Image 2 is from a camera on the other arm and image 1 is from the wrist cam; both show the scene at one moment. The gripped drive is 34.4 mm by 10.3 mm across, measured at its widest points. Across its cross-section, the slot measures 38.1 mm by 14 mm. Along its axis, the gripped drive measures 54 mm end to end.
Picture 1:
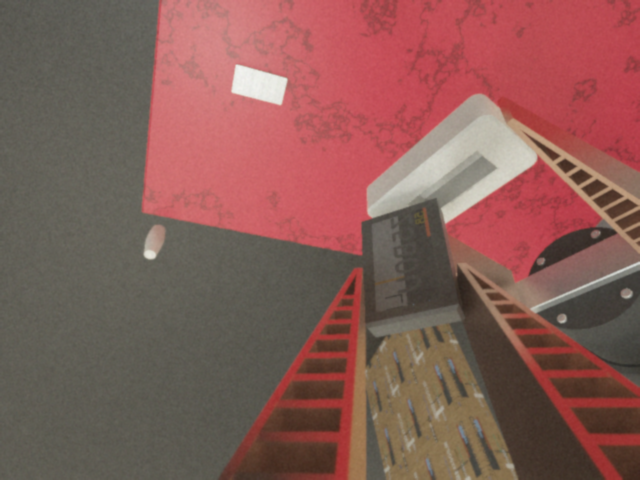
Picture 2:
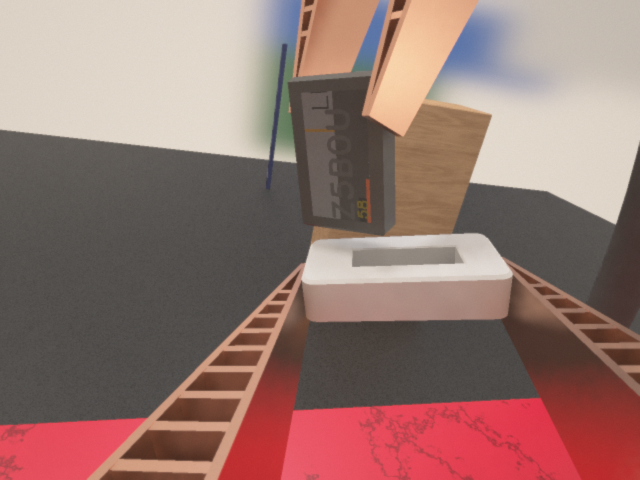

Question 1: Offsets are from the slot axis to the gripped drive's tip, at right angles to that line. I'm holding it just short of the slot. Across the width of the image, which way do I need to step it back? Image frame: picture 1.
To the right.
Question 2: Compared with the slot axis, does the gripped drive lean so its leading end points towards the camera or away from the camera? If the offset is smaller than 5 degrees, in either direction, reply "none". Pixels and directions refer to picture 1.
none
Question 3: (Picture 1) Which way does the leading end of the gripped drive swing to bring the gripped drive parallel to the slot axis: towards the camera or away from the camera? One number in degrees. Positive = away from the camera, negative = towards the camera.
0
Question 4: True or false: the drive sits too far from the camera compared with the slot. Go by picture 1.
True
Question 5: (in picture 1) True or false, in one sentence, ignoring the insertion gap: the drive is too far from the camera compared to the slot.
True, it is too far from the camera.
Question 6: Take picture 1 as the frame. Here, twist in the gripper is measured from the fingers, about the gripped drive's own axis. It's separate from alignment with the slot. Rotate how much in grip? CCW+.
-19°
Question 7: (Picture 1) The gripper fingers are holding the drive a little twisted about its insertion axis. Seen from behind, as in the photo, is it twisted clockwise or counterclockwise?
Counterclockwise
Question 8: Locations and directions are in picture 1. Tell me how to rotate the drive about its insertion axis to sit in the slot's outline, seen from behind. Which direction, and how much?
Counterclockwise, 26 degrees
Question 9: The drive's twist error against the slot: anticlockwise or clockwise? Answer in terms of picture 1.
The twist error is clockwise.
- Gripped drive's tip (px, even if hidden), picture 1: [400, 215]
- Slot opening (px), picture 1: [450, 187]
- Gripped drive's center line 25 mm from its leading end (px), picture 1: [406, 259]
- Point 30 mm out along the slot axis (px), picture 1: [463, 239]
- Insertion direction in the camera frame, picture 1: [0.05, -0.76, 0.65]
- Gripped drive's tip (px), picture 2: [348, 226]
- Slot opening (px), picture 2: [405, 255]
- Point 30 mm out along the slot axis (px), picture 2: [405, 173]
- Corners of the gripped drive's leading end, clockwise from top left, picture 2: [307, 225], [317, 218], [390, 228], [382, 236]
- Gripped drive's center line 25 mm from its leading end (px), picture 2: [344, 161]
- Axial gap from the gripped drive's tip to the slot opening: 7.8 mm
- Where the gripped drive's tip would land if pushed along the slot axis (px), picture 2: [349, 245]
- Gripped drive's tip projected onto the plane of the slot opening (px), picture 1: [399, 203]
